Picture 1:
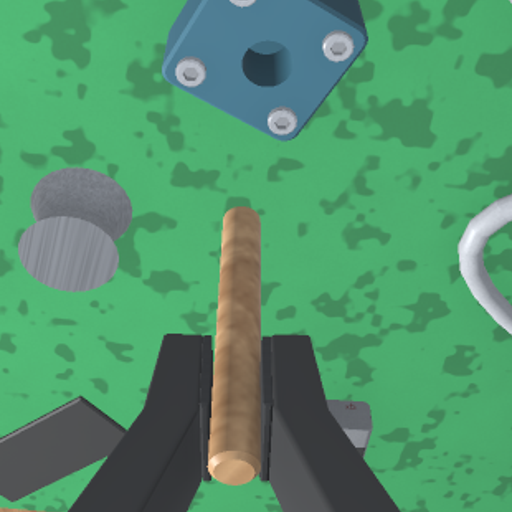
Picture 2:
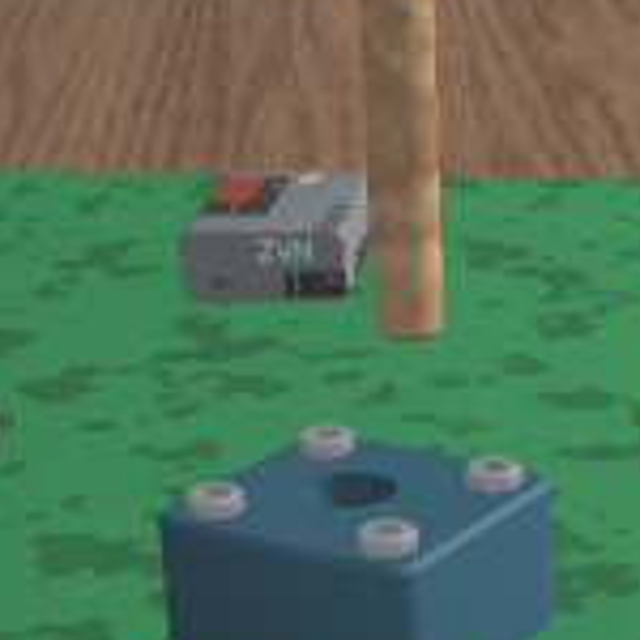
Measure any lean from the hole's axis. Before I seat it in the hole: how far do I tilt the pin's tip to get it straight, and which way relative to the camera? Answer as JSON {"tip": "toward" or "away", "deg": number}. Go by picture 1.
{"tip": "toward", "deg": 2}
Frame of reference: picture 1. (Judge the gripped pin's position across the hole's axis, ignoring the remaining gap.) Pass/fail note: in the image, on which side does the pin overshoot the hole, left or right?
Left
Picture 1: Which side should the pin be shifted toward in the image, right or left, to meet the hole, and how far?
Right, 5.9 mm
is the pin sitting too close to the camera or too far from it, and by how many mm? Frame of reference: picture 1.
too far from the camera, 35.8 mm
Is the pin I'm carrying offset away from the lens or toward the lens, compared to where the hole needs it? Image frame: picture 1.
It's offset away from the lens.
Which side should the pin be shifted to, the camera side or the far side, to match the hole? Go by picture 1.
The camera side, 35.8 mm.
